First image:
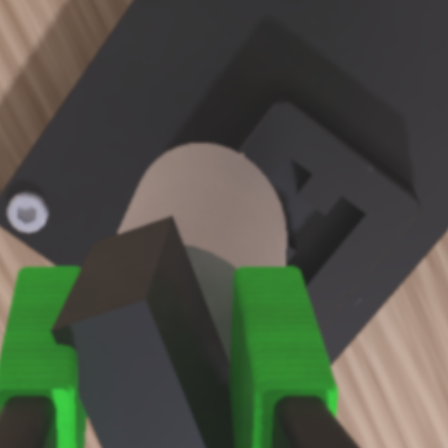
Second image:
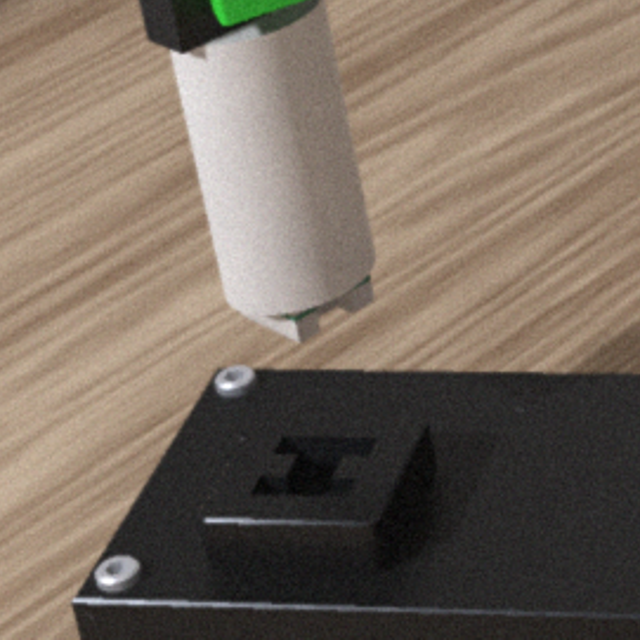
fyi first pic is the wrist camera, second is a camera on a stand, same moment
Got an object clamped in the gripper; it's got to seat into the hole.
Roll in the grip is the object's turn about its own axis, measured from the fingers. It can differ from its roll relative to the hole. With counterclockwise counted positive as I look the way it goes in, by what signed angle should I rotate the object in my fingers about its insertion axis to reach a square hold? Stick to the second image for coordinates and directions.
-21.4°

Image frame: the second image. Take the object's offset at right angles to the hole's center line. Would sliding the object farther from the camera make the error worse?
Yes

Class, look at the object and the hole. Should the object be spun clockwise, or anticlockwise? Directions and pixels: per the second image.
anticlockwise

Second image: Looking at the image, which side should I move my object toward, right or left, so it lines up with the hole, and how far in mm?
Left, 4 mm
